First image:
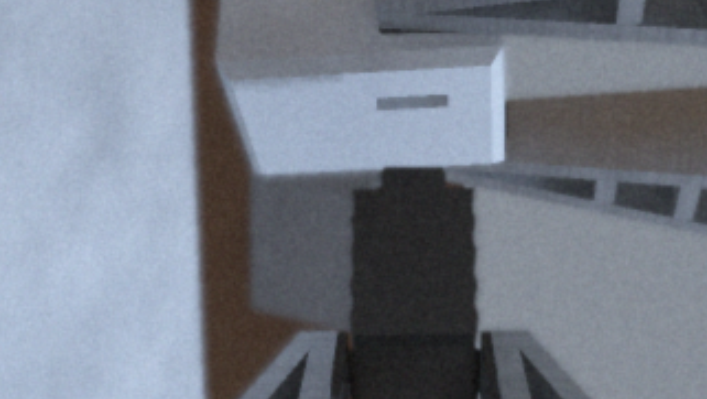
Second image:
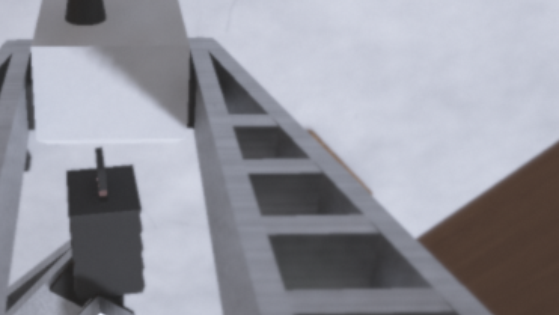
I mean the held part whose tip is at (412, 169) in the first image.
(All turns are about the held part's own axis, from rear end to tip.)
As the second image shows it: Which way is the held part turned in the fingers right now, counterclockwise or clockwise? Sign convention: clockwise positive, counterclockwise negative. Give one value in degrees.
0
